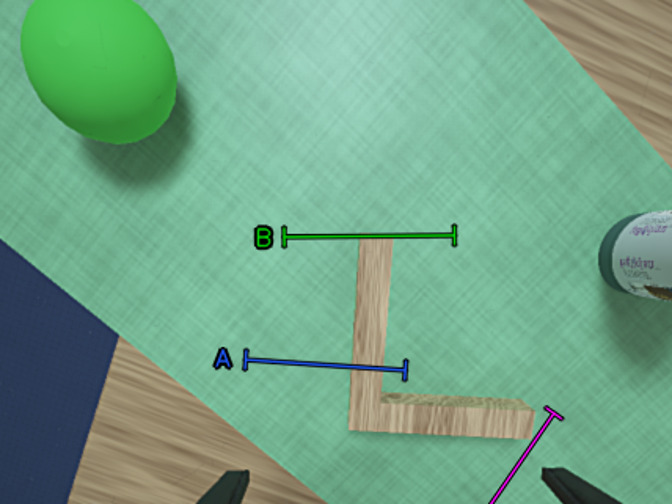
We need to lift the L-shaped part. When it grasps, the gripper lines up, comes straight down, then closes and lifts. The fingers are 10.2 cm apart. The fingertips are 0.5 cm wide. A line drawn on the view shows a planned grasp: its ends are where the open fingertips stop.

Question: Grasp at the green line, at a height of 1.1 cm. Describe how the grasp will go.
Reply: It's held firmly, and lifts cleanly.
